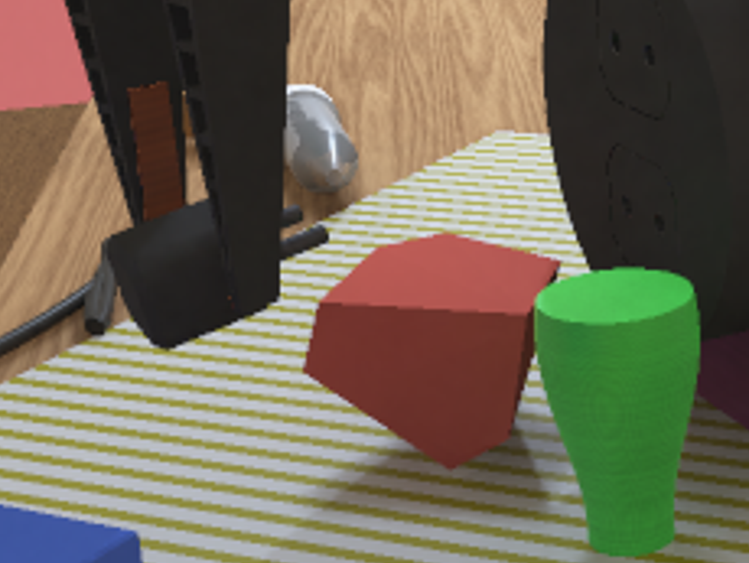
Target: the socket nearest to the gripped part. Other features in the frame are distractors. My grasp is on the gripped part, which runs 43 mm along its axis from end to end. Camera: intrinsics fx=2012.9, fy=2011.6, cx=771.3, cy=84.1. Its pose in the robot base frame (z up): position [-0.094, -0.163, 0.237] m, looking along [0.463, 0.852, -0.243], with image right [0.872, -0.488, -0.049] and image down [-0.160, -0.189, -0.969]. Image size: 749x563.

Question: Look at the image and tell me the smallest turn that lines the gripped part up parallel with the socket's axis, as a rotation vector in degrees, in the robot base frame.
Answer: [0, 11, -1]

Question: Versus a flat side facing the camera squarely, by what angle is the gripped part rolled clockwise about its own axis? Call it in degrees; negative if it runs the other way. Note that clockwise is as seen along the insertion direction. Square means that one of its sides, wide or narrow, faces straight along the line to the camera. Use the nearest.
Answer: 19.8

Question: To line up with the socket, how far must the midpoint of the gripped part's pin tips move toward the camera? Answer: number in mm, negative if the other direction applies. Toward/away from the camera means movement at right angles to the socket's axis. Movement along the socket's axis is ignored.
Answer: -4.9

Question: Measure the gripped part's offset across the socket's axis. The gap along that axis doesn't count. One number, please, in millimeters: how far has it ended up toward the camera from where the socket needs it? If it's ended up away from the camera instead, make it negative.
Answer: +4.9 mm

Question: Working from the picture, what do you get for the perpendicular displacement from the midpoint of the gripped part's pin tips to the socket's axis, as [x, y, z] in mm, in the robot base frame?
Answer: [0.0, 0.3, -14.7]

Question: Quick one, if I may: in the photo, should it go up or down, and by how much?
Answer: Down, 13.9 mm

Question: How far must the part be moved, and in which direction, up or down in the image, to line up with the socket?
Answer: 13.9 mm down

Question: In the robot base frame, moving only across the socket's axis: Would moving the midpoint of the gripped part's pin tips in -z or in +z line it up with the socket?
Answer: -z

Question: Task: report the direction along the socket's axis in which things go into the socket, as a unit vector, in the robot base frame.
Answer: [1.00, 0.00, 0.00]

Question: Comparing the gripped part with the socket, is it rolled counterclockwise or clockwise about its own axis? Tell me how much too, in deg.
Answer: 0.0 degrees
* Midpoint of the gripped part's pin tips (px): (313, 222)
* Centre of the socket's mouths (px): (642, 215)
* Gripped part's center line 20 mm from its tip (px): (229, 256)
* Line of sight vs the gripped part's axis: 78.7 degrees
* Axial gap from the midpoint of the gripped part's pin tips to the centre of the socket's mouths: 81.6 mm
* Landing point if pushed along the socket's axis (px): (639, 158)
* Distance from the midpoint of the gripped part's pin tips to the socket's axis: 14.7 mm
